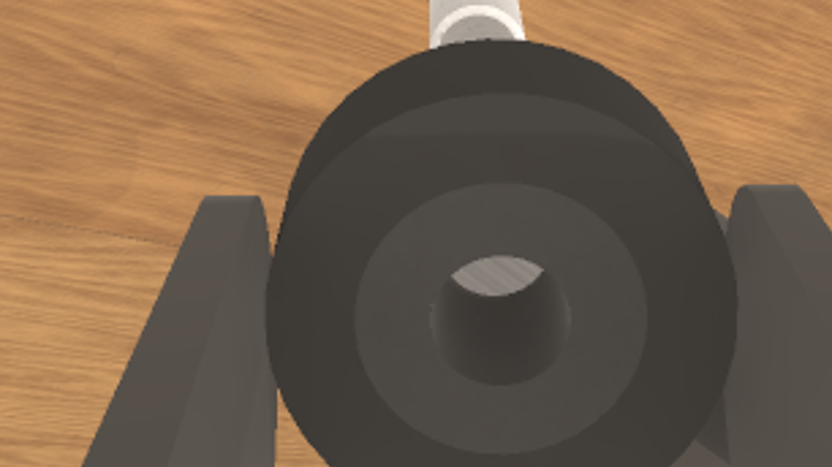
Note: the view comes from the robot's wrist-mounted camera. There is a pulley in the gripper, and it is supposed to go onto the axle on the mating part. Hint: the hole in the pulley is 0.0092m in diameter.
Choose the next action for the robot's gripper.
It's lined up and straight, so slide it straight on.
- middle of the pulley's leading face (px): [494, 242]
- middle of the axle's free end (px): [494, 243]
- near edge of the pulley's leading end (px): [476, 37]
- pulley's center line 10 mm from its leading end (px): [498, 290]
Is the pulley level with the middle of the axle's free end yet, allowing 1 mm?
yes
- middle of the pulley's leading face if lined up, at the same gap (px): [494, 244]
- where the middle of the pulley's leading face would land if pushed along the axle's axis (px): [494, 241]
